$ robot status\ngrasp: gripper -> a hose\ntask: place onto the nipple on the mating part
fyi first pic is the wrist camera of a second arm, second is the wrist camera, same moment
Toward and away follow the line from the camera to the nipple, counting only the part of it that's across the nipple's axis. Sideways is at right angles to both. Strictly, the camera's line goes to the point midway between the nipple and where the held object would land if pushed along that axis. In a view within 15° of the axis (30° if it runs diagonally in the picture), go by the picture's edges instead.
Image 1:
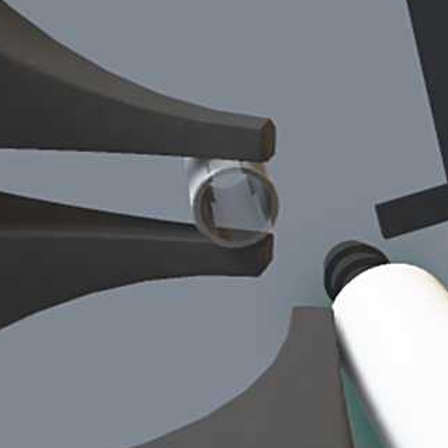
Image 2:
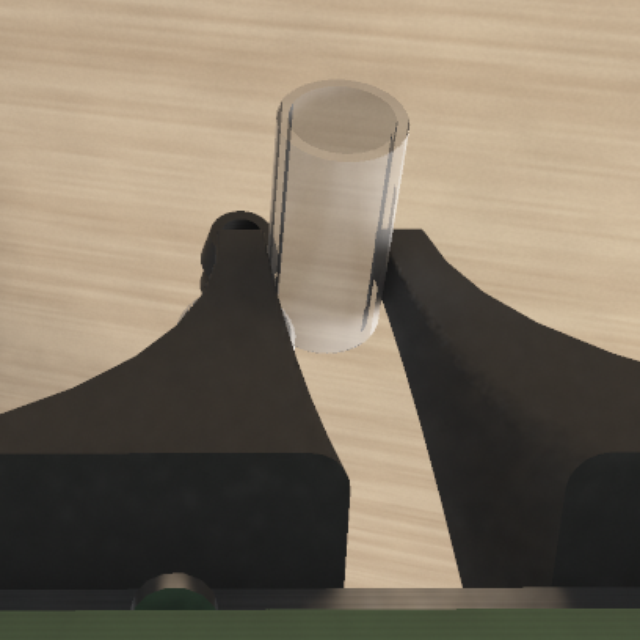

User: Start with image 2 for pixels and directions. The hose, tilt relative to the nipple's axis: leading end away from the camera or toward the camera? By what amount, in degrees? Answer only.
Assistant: Toward, 3.8 degrees
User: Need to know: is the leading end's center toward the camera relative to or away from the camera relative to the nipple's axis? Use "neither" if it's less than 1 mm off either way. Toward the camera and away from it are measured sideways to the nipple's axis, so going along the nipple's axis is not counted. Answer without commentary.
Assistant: Toward
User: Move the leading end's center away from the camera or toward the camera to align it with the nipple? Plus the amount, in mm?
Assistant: Away, 15 mm
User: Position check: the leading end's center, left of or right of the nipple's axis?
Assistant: Right
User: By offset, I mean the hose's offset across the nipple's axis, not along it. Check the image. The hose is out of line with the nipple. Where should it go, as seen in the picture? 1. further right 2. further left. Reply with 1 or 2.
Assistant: 2
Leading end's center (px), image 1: x=235, y=207
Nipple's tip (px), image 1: x=349, y=265
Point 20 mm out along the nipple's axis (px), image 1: x=319, y=221
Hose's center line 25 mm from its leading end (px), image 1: x=223, y=162
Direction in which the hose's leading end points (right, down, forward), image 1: [0.12, 0.36, -0.93]
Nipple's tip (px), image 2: x=241, y=233
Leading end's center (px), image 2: x=320, y=310
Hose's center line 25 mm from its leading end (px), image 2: x=340, y=139
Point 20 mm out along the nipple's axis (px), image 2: x=248, y=116
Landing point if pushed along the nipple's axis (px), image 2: x=317, y=338
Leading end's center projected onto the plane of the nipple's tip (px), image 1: x=241, y=218
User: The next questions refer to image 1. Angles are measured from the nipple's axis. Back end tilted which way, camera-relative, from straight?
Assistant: Away from the camera.
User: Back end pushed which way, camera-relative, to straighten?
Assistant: Toward the camera.
